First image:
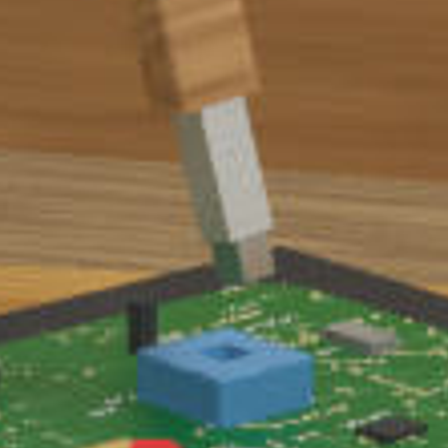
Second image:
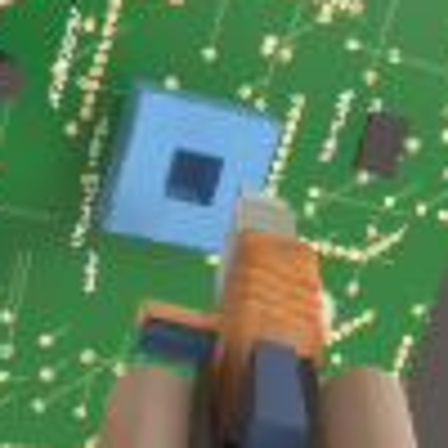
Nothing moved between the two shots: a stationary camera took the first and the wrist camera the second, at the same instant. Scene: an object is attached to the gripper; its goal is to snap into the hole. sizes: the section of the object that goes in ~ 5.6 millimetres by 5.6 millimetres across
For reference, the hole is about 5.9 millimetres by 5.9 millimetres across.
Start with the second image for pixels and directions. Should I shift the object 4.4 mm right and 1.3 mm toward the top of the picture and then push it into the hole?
Not yet. That move goes the wrong way. Tilt the object's tail end 14° right, pivoting on its tip. Move the object 4.4 mm left and 1.3 mm toward the top of the picture. Then guide it straight in.
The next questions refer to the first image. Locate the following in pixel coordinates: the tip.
(247, 278)
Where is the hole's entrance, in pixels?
(224, 352)
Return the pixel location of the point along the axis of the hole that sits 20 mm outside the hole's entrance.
(223, 211)
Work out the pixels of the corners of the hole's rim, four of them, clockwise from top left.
(192, 351), (225, 343), (255, 353), (222, 362)
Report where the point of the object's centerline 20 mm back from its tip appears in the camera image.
(214, 134)
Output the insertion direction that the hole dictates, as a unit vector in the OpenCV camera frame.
[0.05, 0.98, 0.21]
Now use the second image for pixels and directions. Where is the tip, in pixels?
(256, 217)
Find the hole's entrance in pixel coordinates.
(193, 177)
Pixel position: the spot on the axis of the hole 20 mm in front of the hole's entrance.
(234, 234)
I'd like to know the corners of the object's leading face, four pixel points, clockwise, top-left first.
(238, 186), (289, 200), (273, 248), (223, 234)
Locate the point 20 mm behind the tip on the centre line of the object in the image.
(256, 290)
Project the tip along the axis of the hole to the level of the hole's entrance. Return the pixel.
(231, 186)
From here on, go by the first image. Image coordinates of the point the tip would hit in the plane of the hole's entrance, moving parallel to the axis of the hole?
(247, 360)
